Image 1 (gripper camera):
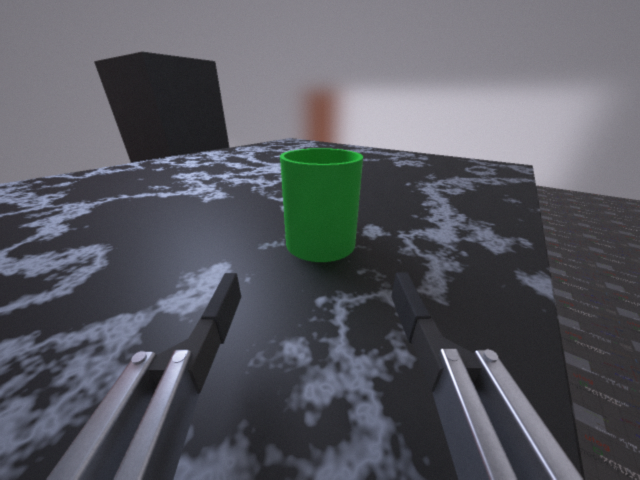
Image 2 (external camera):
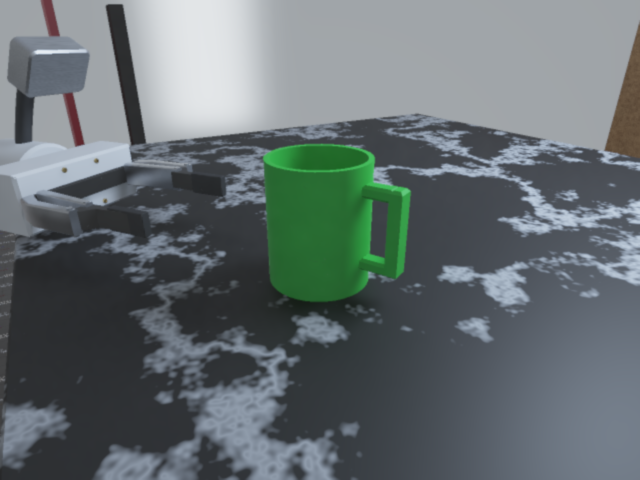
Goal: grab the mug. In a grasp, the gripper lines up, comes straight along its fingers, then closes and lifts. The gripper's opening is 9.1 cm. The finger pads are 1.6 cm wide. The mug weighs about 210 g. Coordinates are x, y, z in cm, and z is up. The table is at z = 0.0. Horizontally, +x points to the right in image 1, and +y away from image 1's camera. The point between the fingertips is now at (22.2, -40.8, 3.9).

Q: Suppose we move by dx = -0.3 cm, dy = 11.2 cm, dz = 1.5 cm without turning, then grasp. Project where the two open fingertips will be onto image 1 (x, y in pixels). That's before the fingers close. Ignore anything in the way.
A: (267, 196) and (362, 196)

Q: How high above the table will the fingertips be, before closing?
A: 5.4 cm

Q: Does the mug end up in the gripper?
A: Yes
